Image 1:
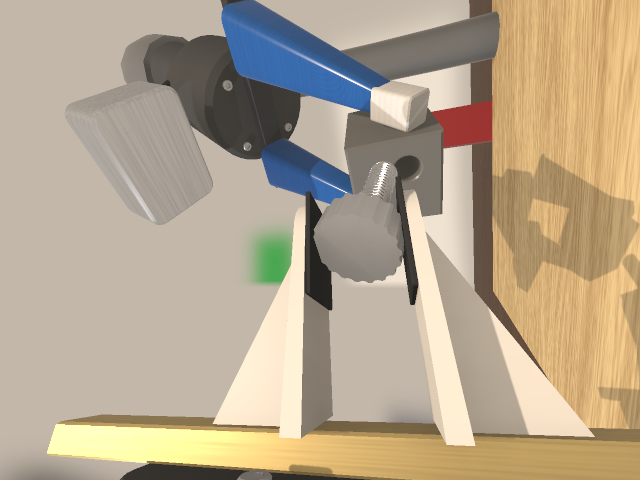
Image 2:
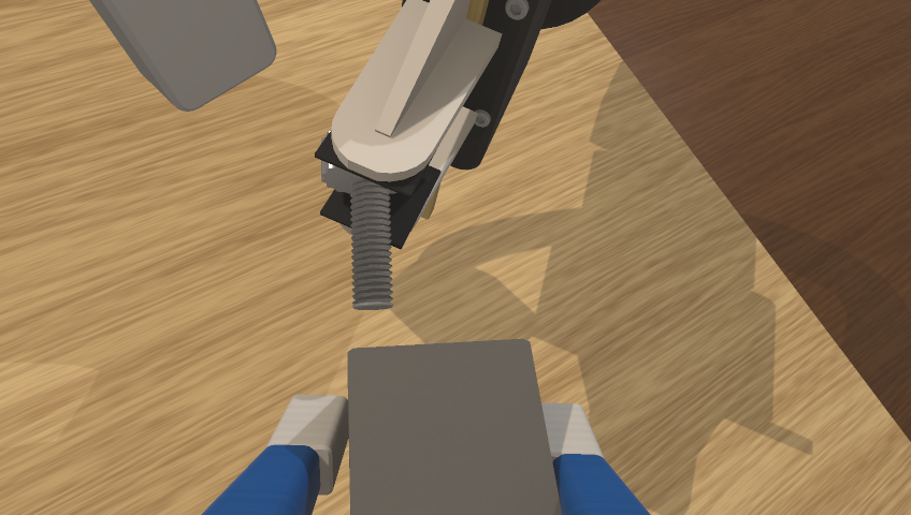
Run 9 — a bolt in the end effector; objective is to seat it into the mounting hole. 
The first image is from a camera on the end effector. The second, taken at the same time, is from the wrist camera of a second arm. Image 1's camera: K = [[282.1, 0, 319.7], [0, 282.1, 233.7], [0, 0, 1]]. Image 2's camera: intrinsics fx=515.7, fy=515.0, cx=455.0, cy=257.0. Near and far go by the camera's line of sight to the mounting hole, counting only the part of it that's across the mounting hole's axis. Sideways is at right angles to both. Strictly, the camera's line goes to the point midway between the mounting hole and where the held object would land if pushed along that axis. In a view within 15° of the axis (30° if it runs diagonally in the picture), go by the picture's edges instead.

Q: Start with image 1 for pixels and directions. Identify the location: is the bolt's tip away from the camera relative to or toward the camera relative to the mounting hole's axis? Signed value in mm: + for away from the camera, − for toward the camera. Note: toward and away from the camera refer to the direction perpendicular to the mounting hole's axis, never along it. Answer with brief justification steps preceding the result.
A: Image 1: tip at (384, 173), mounting hole at (407, 169)
Image 2: tip at (373, 307), mounting hole at (401, 373)
Let g be the gap along the axis, d the offset away from image 1's camera, and s the offset to the right in image 1
s ≈ -7.0 mm
In image 1 it looks -1.2 mm out along the axis: 0.45 g + 0.89 d + 0.07 s = -1.2
In image 2 it looks 12.7 mm out along the axis: 0.97 g - 0.06 d - 0.24 s = 12.7
Solving: g = 11.0 mm, d = -6.3 mm
Final answer: -6.3

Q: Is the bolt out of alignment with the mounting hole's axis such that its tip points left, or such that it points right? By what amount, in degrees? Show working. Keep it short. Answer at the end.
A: Tip at (384, 173)
30 mm back along its center line: (358, 240)
If it were straight, that would be at (394, 237)
The difference has a component of 35.2 px left
At about 4.78 px/mm, that's 35.2 / 4.78 = 7.4 mm
Its rear end leans asin(7.4 / 30) = 14° that way, so its tip points right
Final answer: 14° right

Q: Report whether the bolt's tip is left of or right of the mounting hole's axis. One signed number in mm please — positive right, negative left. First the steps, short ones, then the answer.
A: Tip at (384, 173), mounting hole at (407, 169)
Gap along the axis ≈ 11.0 mm
Pushed straight in, it lands at (381, 158)
Its miss has a component of 22.8 px left
Scale that way ≈ 3.25 px/mm
Offset = 22.8 / 3.25 = 7.0 mm
Final answer: -7.0
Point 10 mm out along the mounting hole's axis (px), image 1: (412, 183)
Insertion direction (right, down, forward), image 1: [0.11, -0.61, 0.78]
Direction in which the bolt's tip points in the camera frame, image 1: [0.34, -0.63, 0.70]
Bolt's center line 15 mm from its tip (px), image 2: (371, 232)
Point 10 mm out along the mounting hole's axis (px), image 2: (398, 325)
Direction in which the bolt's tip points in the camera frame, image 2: [0.06, 0.97, -0.22]
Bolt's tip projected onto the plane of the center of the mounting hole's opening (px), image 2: (375, 364)

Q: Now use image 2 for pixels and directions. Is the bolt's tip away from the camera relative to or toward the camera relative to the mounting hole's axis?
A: Toward
